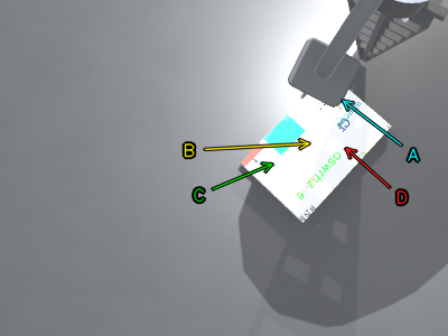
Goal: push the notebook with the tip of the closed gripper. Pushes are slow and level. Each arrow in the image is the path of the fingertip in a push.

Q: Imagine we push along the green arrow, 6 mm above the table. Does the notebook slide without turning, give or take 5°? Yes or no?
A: Yes
